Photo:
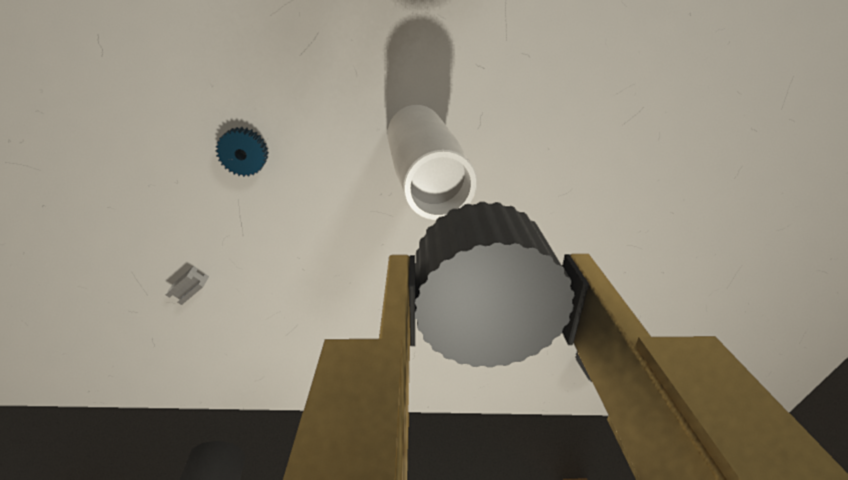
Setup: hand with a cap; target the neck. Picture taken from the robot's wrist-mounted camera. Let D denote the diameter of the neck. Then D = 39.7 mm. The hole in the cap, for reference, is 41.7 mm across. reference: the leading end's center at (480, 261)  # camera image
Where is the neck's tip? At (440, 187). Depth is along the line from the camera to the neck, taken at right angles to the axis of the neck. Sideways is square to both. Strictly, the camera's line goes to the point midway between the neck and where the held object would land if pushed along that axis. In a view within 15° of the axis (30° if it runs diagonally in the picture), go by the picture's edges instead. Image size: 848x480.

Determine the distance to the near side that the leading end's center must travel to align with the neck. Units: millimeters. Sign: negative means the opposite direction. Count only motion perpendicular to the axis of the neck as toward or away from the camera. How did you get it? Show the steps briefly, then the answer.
Leading end at (480, 261), neck at (440, 187)
Gap along the axis ≈ 77.2 mm
Pushed straight on, it lands at (440, 181)
Its miss has a component of 5.7 px to the near side
Scale that way ≈ 1.75 px/mm
Offset = 5.7 / 1.75 = 3.3 mm
Answer: -3.3
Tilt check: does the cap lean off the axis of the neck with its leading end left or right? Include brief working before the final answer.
Leading end at (480, 261)
20 mm back along its center line: (489, 296)
If it were straight, that would be at (497, 297)
The difference has a component of 7.1 px left
At about 3.29 px/mm, that's 7.1 / 3.29 = 2.2 mm
Its tail end leans asin(2.2 / 20) = 6° that way, so its leading end points right
Answer: Right
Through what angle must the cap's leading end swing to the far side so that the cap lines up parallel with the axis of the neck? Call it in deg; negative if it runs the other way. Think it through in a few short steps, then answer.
If it were straight, the cap would be seen about 37° from end-on
It's seen about 33° from end-on
Its tail end leans 37 - 33 = 4° to the near side, so its leading end points to the far side
Answer: -4
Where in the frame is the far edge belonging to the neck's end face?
(454, 215)
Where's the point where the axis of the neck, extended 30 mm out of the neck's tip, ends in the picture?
(452, 212)
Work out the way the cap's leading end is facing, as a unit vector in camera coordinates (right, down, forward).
[-0.01, -0.50, 0.86]
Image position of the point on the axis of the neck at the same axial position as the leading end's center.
(480, 269)
